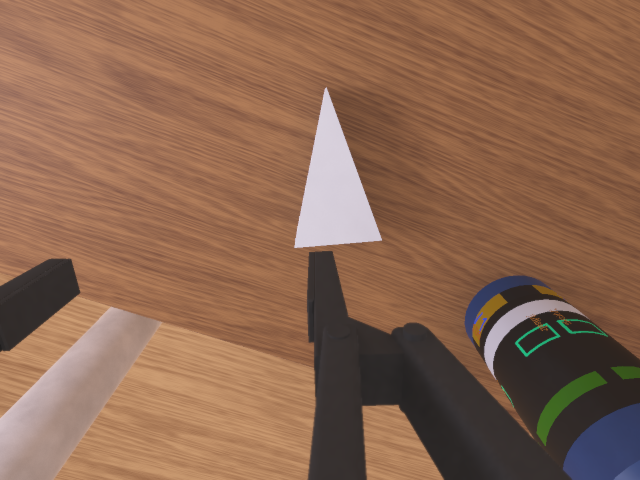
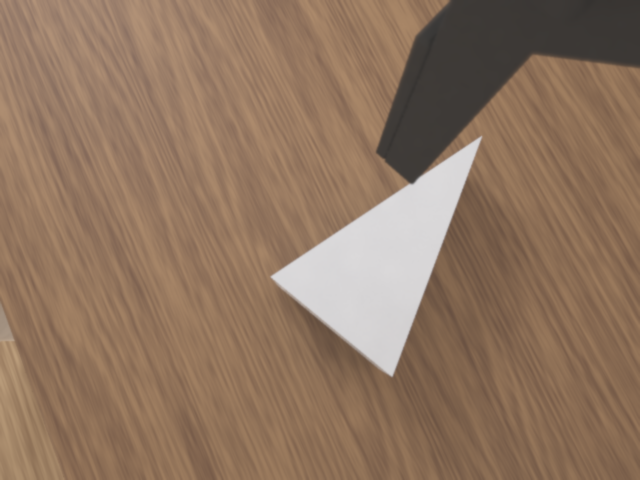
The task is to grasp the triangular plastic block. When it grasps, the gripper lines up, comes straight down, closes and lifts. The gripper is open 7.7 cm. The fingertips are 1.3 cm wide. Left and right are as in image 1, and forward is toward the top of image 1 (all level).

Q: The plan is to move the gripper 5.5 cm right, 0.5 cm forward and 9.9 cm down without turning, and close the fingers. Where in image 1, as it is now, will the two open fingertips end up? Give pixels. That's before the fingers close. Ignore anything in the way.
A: [273, 192] and [407, 188]

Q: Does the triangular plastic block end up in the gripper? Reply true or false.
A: true

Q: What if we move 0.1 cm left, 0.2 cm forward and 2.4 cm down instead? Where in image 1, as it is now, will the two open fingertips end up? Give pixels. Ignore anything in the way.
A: [109, 243] and [306, 238]

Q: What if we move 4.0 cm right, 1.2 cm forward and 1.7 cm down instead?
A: [207, 225] and [418, 219]

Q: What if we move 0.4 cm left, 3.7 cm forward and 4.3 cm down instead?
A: [109, 145] and [301, 140]

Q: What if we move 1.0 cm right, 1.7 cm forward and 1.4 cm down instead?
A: [118, 213] and [338, 207]
